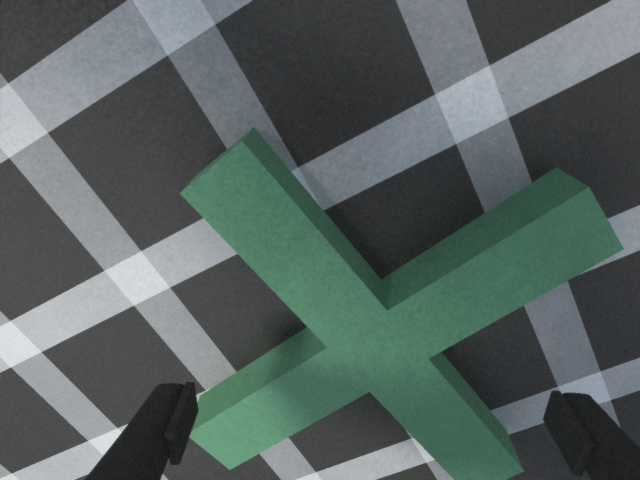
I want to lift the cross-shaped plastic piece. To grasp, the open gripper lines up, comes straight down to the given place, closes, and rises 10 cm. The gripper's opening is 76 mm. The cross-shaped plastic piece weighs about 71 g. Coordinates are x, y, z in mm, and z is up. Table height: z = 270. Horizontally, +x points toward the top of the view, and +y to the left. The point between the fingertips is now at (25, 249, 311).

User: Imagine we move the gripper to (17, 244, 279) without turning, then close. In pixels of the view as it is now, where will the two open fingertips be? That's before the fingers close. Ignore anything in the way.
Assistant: (244, 336) and (506, 342)

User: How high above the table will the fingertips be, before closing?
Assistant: 9 mm

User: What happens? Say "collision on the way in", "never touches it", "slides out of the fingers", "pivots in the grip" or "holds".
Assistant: holds
